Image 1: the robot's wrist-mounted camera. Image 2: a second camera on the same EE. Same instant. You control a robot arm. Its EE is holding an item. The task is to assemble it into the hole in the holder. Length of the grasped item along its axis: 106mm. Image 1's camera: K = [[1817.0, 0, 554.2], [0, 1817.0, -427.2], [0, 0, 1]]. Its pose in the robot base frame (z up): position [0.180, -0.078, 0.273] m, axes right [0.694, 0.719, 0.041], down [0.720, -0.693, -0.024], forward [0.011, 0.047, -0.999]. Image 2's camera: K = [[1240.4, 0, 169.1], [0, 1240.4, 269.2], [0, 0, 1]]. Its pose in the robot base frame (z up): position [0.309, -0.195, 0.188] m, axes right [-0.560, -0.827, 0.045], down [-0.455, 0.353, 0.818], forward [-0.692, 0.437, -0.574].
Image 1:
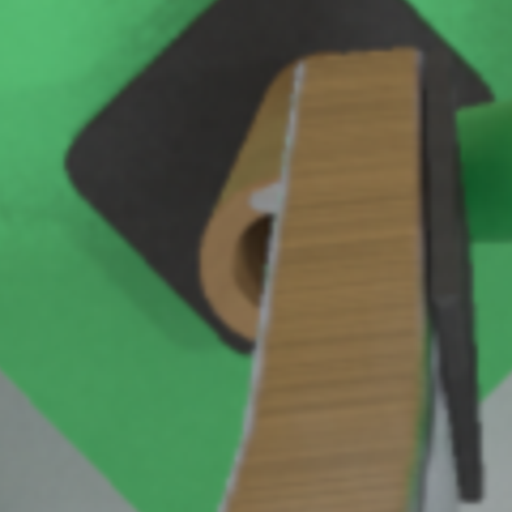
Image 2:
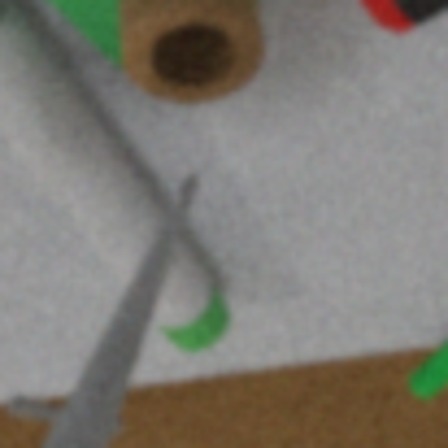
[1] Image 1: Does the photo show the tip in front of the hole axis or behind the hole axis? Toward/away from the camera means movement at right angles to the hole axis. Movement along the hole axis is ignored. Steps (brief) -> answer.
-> Image 1: tip at (258, 200), hole at (283, 262)
Image 2: tip at (194, 175), hole at (193, 56)
Let g be the gap along the axis, d the offset away from image 1's camera, and s the offset to the right in image 1
s ≈ -4.5 mm
In image 1 it looks -4.8 mm out along the axis: 0.34 g + 0.94 d + 0.03 s = -4.8
In image 2 it looks 14.5 mm out along the axis: 0.71 g - 0.59 d - 0.38 s = 14.5
Solving: g = 10.7 mm, d = -8.8 mm
Final answer: In front
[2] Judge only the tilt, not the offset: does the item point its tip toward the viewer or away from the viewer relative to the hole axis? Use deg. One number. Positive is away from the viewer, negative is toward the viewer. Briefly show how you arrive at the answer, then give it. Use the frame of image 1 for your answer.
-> Tip at (258, 200)
50 mm back along its center line: (434, 180)
If it were straight, that would be at (174, 424)
The difference has a component of 280.0 px toward the viewer
At about 13.76 px/mm, that's 280.0 / 13.76 = 20.3 mm
Its back end leans asin(20.3 / 50) = 24° that way, so its tip points away from the viewer
Final answer: 24
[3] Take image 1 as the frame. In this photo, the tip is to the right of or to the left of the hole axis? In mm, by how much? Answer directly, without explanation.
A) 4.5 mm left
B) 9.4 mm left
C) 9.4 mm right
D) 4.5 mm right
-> A
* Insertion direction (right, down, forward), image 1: [-0.04, 0.02, 1.00]
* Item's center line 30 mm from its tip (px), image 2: (99, 393)
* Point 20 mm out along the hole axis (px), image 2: (203, 184)
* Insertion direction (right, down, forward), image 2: [-0.05, -0.82, 0.57]
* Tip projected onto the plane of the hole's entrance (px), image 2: (189, 112)
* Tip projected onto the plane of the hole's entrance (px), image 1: (270, 168)
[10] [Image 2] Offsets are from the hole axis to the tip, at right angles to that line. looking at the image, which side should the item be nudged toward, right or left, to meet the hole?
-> right
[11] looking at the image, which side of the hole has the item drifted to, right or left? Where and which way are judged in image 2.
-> left
